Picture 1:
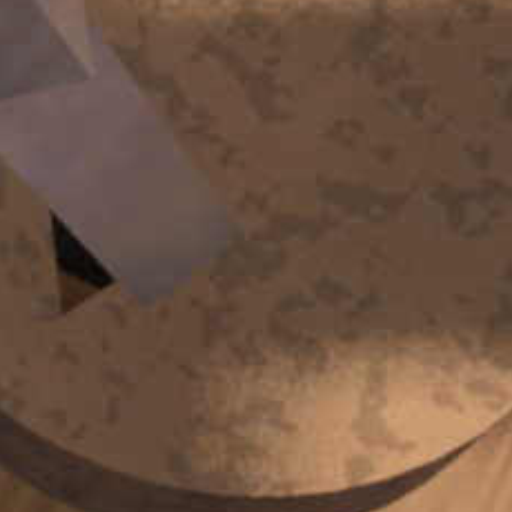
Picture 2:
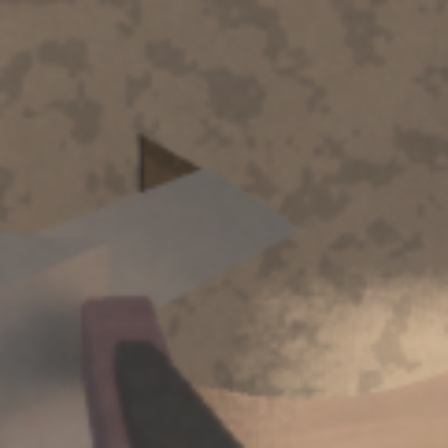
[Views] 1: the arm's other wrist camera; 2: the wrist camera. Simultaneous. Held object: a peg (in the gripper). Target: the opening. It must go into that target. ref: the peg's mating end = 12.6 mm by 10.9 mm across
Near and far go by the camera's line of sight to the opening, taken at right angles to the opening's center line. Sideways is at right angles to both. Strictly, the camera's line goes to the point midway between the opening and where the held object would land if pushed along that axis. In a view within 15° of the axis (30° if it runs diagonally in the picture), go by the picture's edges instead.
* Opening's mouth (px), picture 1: [91, 254]
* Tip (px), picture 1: [171, 245]
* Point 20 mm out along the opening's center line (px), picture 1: [104, 188]
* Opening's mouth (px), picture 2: [172, 190]
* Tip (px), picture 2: [237, 224]
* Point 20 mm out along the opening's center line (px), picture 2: [171, 229]
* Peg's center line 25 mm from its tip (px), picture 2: [154, 265]
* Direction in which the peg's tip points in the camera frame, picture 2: [0.47, -0.25, 0.85]
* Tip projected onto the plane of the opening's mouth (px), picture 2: [235, 208]
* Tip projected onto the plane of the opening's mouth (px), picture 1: [163, 271]
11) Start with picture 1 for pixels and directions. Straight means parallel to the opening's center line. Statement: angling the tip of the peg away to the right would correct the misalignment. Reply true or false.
false
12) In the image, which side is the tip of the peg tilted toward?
Right
